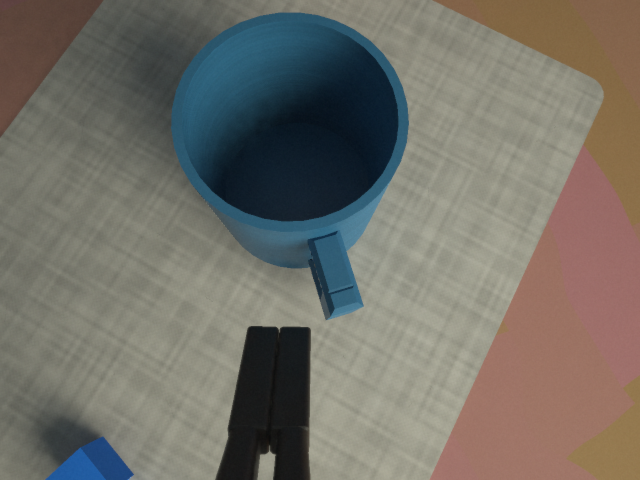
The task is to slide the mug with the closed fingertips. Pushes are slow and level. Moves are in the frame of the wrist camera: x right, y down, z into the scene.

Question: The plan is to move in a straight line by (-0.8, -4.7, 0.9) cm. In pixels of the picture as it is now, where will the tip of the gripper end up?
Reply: (259, 197)

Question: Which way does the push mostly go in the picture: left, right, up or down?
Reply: up

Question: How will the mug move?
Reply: It slides, and turns clockwise by about 5° (seen from above).
